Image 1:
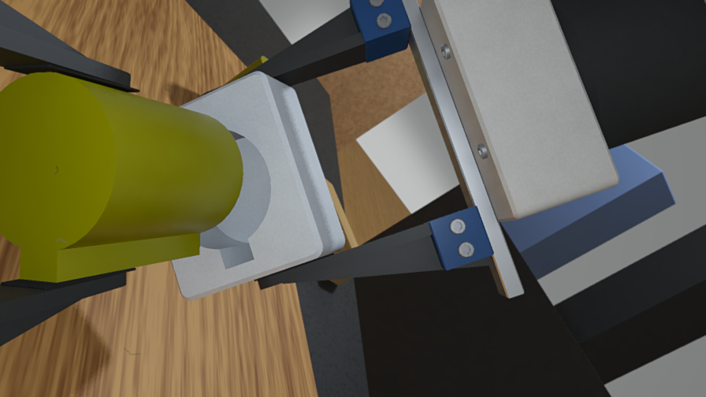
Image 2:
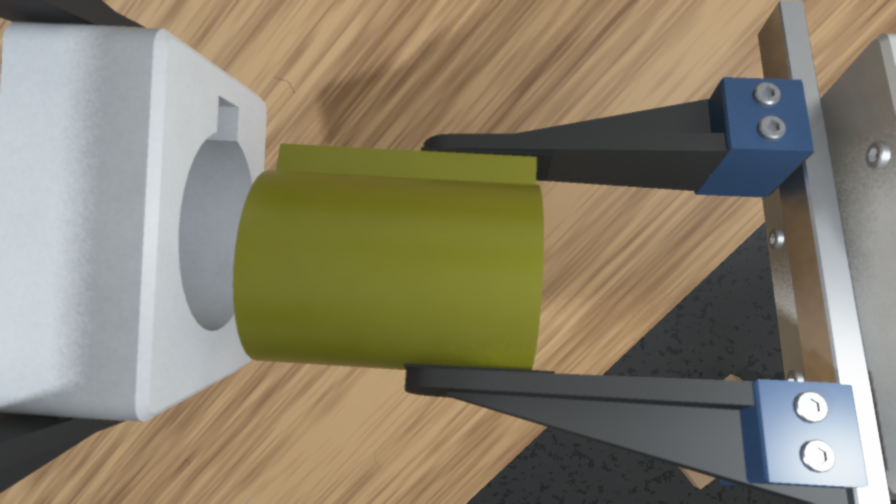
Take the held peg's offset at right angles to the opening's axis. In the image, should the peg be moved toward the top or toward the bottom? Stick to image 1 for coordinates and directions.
Bottom
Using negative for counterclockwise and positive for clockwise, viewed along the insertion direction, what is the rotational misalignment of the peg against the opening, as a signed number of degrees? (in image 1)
+22°
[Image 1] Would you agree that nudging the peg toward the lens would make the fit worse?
No
